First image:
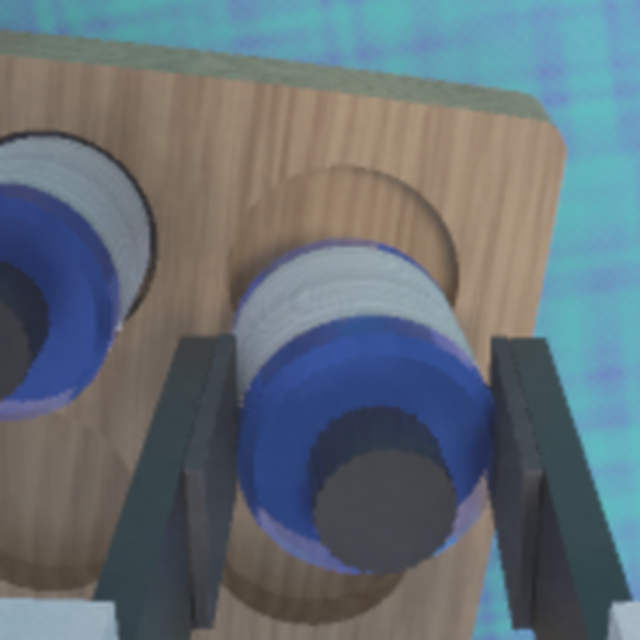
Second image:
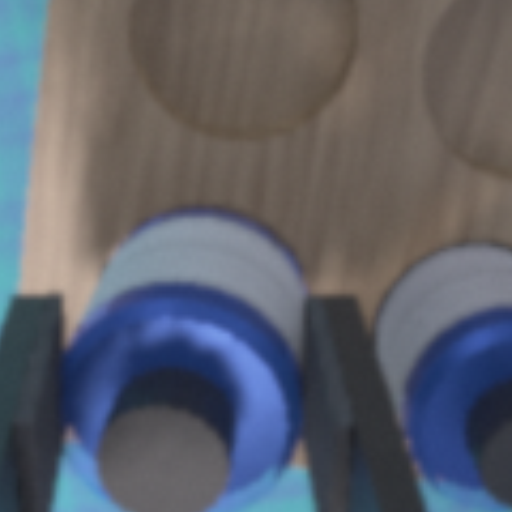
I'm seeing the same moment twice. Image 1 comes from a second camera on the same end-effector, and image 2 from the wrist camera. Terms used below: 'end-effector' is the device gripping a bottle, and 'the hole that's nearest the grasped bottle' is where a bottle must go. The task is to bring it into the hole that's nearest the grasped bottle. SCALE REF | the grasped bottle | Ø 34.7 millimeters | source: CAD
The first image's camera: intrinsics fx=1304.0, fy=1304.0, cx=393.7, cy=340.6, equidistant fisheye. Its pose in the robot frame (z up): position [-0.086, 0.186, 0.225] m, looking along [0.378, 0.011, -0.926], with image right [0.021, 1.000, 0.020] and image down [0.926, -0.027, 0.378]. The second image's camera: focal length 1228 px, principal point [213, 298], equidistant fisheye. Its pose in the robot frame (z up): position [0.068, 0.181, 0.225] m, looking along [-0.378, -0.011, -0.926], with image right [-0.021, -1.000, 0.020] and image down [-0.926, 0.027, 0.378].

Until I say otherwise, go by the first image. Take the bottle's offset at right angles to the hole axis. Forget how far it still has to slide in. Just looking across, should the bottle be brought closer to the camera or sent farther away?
closer
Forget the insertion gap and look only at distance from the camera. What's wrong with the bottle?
Too far from the camera.
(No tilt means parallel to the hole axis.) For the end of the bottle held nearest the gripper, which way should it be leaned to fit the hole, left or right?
left
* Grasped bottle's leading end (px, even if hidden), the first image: [341, 339]
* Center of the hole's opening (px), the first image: [342, 278]
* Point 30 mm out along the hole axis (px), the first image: [339, 348]
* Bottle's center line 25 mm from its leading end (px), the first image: [358, 407]
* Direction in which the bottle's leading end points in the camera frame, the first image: [-0.14, -0.38, 0.92]
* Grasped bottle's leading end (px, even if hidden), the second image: [205, 304]
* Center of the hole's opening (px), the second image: [203, 306]
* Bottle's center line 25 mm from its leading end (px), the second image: [188, 368]
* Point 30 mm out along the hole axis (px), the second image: [205, 380]
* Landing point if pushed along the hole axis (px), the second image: [204, 276]
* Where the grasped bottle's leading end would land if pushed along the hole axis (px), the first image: [342, 310]
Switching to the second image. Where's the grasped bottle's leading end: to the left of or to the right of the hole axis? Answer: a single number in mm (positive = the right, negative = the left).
0.3
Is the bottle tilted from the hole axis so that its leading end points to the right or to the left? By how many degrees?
7° right
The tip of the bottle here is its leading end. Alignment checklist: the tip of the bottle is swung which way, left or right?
right
